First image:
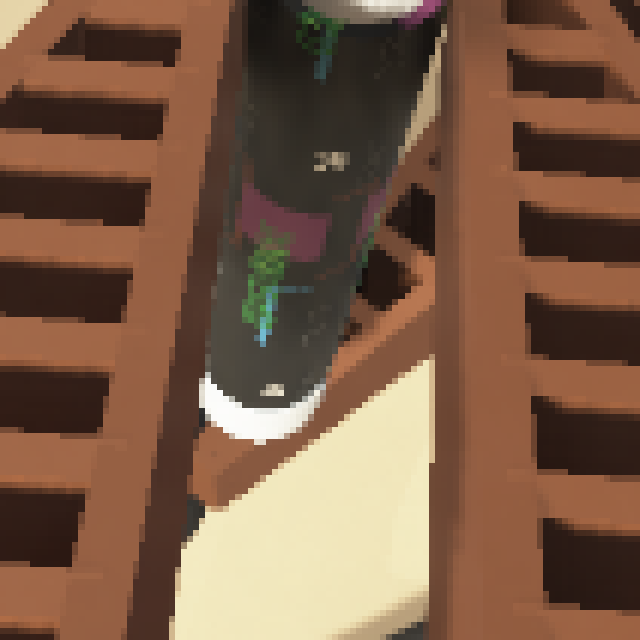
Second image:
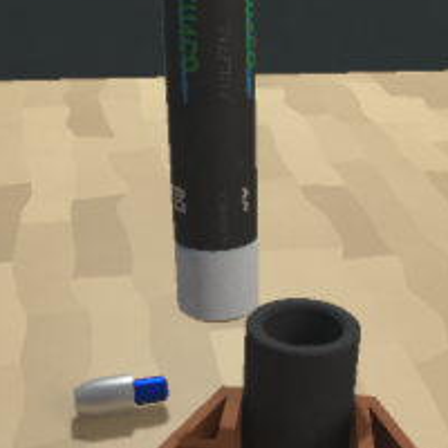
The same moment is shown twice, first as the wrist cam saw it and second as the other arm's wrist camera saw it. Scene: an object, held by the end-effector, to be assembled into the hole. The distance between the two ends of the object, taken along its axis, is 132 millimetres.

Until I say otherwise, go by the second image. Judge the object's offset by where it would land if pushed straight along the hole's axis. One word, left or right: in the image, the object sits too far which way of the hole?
left

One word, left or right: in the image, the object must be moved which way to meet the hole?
right

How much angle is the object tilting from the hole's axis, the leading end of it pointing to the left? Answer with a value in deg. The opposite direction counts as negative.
-3

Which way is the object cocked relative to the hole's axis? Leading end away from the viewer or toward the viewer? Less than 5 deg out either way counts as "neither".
neither

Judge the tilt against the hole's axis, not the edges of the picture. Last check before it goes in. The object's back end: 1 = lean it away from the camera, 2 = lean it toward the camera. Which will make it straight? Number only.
2

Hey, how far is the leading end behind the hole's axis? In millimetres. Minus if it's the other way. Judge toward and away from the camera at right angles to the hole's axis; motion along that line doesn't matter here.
-4.1
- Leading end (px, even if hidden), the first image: [260, 372]
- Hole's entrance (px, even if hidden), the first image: [123, 335]
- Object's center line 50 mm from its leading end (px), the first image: [294, 224]
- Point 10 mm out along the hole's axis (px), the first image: [122, 303]
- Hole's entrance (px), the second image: [303, 323]
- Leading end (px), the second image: [218, 307]
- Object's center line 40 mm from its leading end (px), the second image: [210, 73]
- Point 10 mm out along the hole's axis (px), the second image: [307, 273]
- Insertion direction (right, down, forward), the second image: [-0.07, 0.90, 0.42]
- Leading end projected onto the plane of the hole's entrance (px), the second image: [218, 331]
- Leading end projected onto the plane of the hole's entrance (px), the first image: [258, 387]

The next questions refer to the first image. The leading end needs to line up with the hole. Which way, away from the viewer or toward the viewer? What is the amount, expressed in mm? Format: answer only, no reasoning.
Away, 5.1 mm
